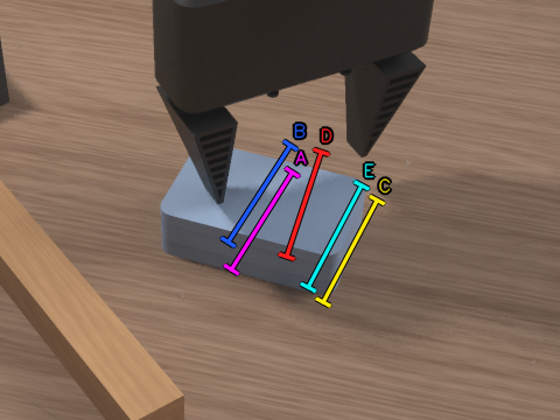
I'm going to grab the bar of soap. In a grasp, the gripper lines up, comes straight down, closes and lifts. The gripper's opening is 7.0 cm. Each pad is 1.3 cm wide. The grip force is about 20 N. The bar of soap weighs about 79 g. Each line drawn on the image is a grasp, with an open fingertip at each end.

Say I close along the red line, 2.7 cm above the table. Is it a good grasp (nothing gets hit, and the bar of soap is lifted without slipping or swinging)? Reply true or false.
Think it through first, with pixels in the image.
Open fingertips: (286, 256) and (321, 152)
Way in: clear.
Between the pads: nothing. They close 0.4 cm short of it.
Answer: false
